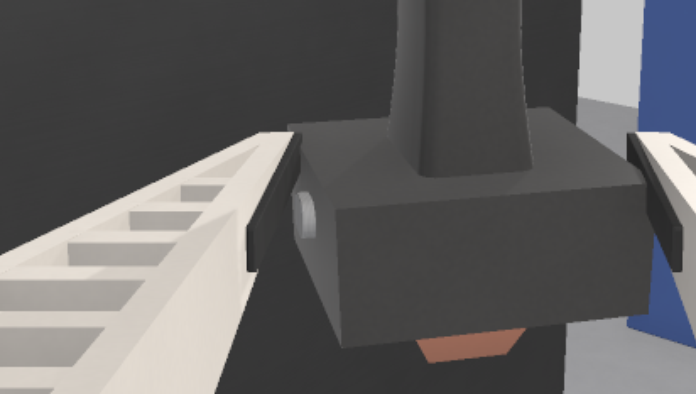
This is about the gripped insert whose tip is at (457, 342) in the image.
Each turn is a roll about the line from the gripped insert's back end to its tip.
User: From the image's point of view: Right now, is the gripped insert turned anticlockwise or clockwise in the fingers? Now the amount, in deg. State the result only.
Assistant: 15° anticlockwise

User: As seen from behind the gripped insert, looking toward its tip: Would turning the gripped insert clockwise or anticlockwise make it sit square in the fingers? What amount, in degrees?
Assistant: 15° clockwise

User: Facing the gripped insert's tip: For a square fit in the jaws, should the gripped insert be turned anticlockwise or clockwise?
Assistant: Anticlockwise
